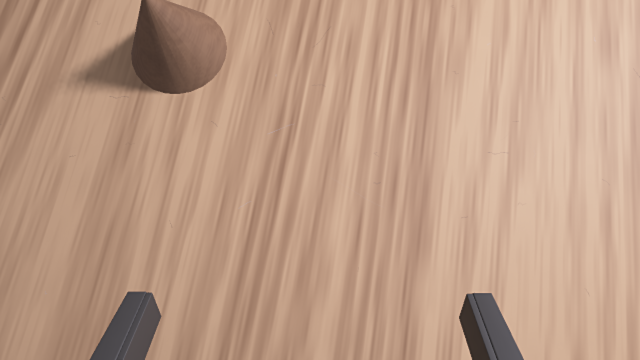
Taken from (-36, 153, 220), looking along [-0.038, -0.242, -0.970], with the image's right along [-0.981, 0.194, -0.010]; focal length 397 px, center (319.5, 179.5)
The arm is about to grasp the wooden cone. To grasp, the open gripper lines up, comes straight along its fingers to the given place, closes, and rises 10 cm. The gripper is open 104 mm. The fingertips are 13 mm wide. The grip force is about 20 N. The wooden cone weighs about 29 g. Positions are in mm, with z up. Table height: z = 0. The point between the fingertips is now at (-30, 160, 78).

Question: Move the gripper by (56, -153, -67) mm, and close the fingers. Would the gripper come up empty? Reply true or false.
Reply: true

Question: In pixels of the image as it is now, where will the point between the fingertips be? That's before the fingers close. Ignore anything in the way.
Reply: (171, 52)
